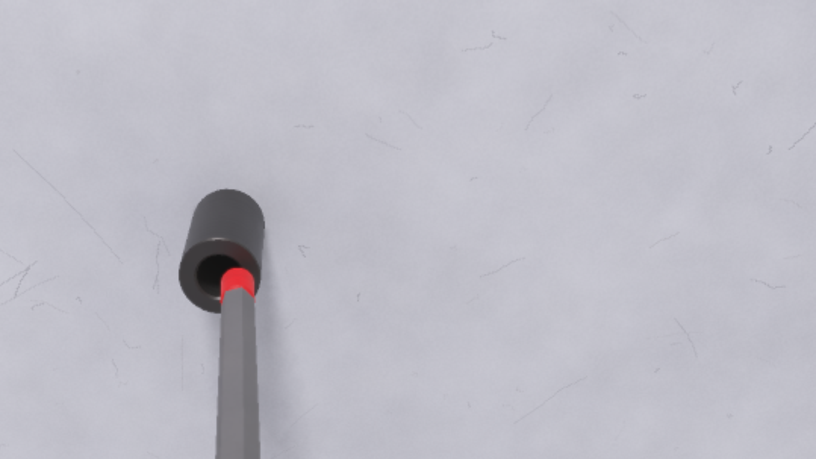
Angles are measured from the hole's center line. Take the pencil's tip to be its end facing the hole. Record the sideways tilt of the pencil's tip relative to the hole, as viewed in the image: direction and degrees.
Left, 3°
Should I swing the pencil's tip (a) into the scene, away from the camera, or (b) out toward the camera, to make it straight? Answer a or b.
b
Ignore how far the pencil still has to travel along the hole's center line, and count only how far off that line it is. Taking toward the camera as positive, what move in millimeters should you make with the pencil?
-0.8 mm
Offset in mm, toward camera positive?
0.8 mm
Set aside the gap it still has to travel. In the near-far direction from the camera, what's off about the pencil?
It's too near the camera.
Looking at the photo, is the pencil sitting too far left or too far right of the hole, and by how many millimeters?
Too far right, 5.2 mm
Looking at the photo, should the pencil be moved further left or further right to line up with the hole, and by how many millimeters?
Further left, 5.2 mm
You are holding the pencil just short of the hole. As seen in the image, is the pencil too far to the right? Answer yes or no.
Yes
